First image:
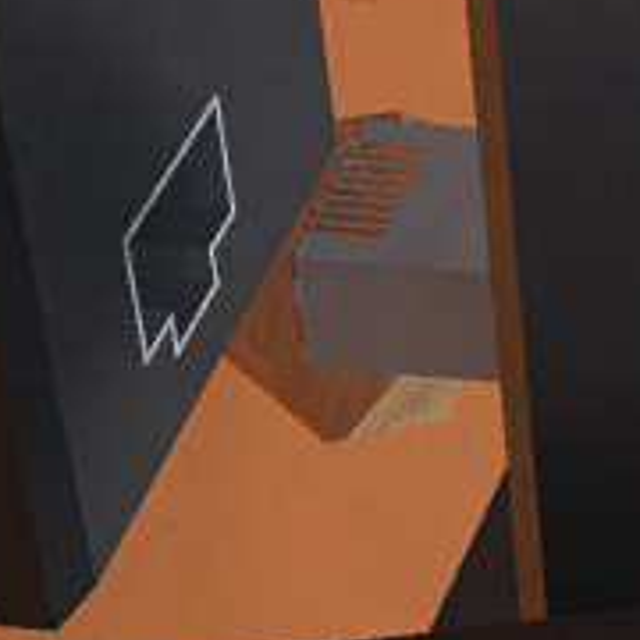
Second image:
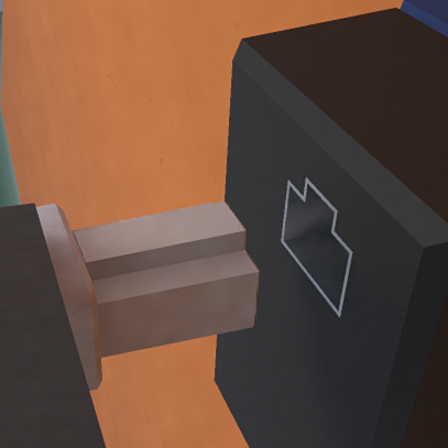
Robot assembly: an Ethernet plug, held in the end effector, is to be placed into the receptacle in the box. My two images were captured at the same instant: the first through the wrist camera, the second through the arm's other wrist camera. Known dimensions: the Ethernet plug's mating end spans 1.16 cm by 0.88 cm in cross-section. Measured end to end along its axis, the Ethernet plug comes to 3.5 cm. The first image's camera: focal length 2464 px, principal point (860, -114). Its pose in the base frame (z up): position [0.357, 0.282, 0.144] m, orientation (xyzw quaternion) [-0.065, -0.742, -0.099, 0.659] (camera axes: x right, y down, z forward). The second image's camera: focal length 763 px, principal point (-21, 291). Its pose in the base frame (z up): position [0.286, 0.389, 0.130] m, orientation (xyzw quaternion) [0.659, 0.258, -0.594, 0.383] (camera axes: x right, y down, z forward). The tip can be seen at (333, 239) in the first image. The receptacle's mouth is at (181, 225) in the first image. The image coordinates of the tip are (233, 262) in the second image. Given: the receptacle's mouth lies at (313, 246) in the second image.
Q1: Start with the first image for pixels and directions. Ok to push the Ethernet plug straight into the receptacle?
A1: Yes. It's lined up and straight, so slide it straight in.
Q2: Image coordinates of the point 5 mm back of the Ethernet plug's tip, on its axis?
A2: (430, 246)
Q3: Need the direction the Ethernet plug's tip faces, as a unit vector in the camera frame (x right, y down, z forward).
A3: [-0.99, -0.06, 0.11]
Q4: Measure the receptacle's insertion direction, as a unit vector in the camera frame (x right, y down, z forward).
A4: [-0.99, -0.06, 0.11]
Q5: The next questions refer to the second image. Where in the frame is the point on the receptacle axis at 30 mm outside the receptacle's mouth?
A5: (8, 307)
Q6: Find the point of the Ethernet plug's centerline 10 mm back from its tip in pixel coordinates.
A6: (132, 282)
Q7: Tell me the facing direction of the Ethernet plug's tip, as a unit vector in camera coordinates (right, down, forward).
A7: [0.98, -0.20, 0.00]
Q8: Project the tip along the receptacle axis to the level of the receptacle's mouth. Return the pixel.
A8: (314, 246)
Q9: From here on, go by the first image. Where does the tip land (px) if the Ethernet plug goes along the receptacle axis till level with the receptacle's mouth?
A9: (181, 226)
